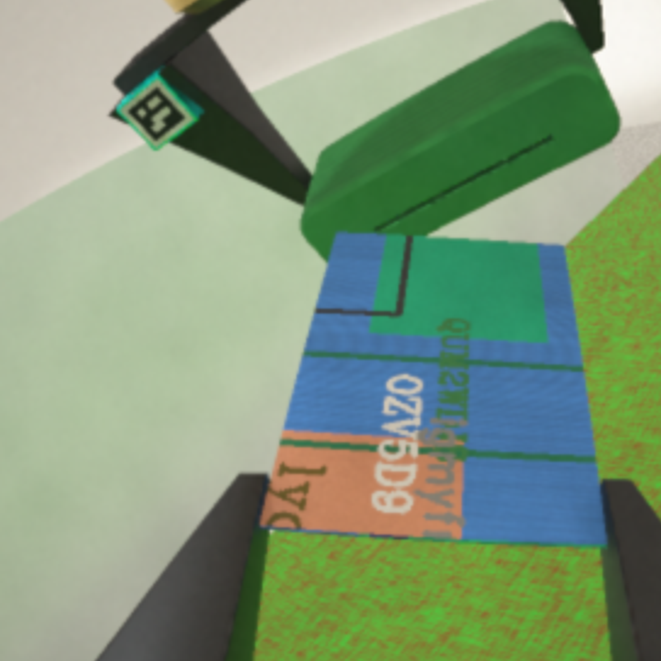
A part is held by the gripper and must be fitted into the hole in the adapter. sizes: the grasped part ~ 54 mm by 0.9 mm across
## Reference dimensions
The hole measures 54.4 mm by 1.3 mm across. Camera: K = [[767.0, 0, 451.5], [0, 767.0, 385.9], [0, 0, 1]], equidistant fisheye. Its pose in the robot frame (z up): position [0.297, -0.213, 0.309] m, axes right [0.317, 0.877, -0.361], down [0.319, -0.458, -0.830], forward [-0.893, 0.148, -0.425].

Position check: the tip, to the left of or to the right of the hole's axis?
left
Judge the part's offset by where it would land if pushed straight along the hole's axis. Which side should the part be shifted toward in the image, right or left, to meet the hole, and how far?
Right, 3 mm
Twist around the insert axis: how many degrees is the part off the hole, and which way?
35°, clockwise
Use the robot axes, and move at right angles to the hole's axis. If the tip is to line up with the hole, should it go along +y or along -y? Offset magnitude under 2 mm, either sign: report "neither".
+y
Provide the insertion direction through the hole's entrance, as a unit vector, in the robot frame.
[-0.85, 0.43, 0.30]
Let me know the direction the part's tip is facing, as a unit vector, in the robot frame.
[-0.86, 0.44, 0.24]
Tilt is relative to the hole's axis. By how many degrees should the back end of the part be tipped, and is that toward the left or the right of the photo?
2°, toward the right.
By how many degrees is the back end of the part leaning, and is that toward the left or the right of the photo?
2°, toward the left.
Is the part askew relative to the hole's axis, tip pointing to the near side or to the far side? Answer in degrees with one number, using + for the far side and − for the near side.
3
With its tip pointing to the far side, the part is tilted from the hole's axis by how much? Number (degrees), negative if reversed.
3
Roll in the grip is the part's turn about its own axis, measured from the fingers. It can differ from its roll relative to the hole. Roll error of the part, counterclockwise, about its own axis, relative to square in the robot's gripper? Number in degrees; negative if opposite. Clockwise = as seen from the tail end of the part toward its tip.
-1
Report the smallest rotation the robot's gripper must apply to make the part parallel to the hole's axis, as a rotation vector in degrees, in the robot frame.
[2, 3, 1]
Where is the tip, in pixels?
(450, 238)
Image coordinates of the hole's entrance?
(460, 185)
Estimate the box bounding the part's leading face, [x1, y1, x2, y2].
[342, 232, 558, 247]
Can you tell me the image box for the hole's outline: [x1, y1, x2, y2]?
[376, 137, 551, 231]
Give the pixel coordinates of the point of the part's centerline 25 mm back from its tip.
(446, 301)
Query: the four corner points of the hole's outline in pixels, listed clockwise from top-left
(376, 228), (548, 137), (551, 141), (379, 231)
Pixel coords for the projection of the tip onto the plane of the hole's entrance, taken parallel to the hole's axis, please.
(450, 189)
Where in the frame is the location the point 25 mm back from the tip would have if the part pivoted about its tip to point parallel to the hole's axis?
(450, 306)
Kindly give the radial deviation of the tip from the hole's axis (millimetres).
3
